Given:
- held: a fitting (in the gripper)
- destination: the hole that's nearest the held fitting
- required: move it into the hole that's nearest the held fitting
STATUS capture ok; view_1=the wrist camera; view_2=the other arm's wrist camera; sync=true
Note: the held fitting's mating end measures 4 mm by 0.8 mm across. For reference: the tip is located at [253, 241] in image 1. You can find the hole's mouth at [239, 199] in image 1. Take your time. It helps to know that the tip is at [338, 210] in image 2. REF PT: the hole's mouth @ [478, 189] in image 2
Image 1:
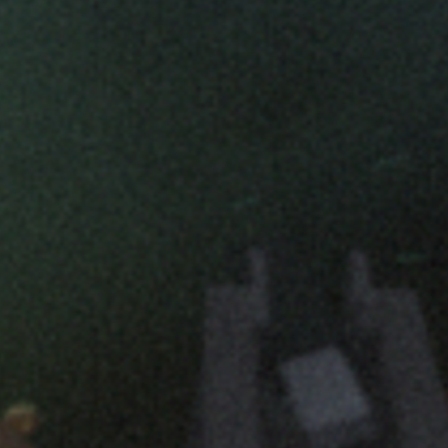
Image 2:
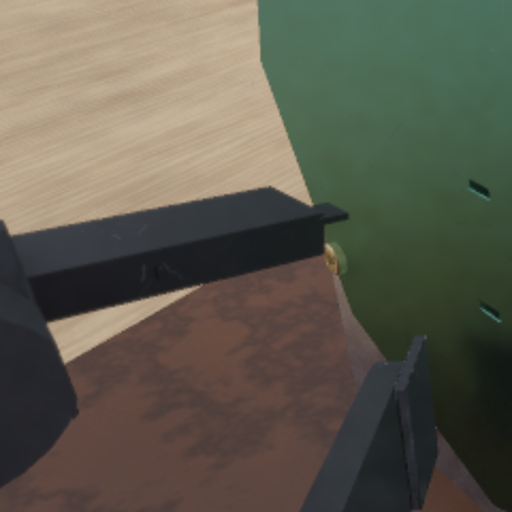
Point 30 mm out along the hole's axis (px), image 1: [250, 307]
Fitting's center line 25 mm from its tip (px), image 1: [284, 310]
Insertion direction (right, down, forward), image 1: [-0.01, -0.52, 0.85]
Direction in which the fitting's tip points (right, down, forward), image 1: [-0.11, -0.33, 0.94]
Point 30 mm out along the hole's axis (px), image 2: [258, 264]
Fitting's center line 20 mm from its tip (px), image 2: [163, 248]
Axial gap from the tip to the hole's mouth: 20.5 mm
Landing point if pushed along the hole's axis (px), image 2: [485, 163]
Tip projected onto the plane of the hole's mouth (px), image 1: [245, 172]

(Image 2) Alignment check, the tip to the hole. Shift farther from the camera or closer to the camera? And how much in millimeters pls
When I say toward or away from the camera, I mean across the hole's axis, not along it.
4.1 mm farther

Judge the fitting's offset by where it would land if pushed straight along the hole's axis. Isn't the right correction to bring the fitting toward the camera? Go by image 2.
No

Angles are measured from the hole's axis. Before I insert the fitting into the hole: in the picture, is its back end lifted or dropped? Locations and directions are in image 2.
Lifted

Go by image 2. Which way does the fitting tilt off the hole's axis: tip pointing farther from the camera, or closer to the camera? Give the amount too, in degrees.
12 degrees farther

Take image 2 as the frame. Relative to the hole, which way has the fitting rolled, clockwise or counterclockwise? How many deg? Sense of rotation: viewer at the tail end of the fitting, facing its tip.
Unclear from this view: somewhere between 15 degrees clockwise and 13 degrees counterclockwise. A closer look or another angle would help.

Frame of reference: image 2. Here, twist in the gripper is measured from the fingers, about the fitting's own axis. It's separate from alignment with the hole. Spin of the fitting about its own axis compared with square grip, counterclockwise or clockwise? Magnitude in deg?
Unclear from this view: probably between 8 degrees counterclockwise and 36 degrees counterclockwise. I'd look again from closer, or from another side.
